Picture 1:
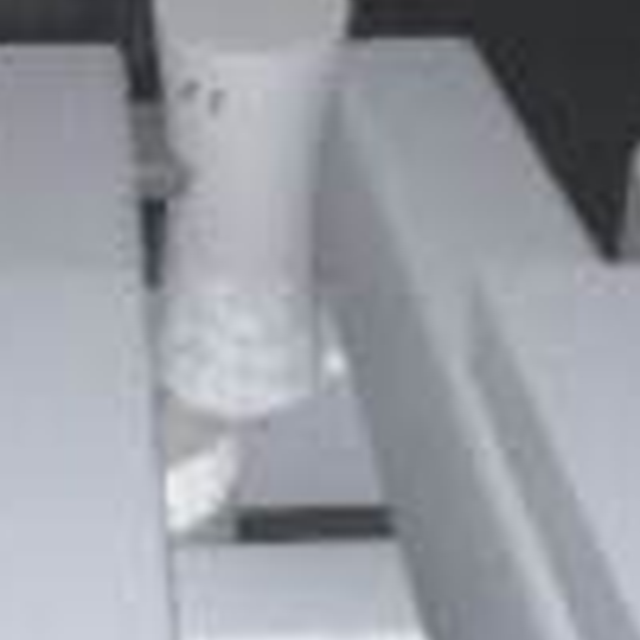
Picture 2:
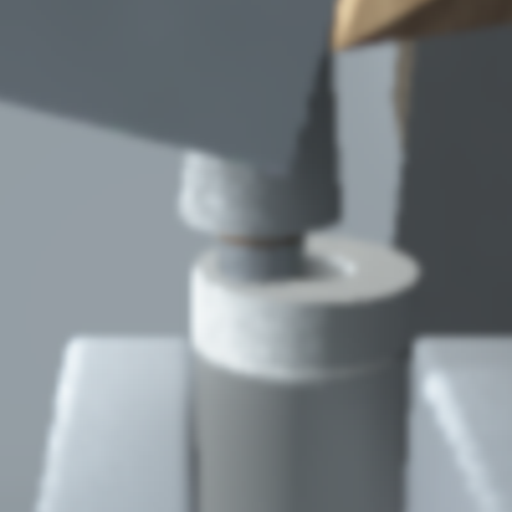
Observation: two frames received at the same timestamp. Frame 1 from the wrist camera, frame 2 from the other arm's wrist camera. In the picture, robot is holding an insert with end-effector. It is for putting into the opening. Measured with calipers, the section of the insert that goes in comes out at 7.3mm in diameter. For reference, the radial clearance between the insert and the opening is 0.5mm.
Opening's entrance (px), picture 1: [120, 387]
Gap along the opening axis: 2.3 mm
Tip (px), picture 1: [233, 403]

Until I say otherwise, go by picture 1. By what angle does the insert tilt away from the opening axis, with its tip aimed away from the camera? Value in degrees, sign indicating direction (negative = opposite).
0
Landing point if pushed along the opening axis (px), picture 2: [260, 298]

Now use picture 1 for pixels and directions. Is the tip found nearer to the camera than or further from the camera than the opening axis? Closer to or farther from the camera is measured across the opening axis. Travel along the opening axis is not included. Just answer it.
Nearer

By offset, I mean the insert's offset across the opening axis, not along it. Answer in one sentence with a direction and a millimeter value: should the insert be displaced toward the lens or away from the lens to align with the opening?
It should be displaced 3.8 mm away from the lens.
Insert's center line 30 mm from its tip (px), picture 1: [247, 86]
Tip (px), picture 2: [261, 272]
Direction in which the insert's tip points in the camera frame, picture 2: [0.00, 0.94, 0.33]
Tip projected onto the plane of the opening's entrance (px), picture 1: [232, 425]
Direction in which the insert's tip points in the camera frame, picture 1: [0.00, 0.84, 0.54]
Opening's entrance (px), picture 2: [306, 267]
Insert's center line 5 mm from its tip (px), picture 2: [262, 214]
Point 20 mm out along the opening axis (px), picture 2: [312, 41]
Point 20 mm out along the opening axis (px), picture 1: [121, 189]
